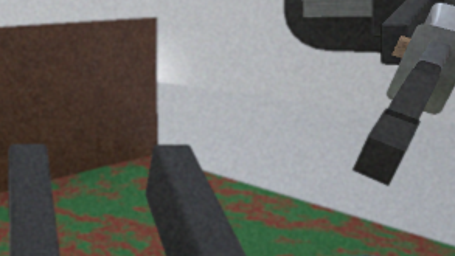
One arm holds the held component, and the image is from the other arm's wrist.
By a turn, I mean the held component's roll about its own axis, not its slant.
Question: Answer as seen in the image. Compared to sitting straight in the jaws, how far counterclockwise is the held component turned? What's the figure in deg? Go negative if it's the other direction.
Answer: -19
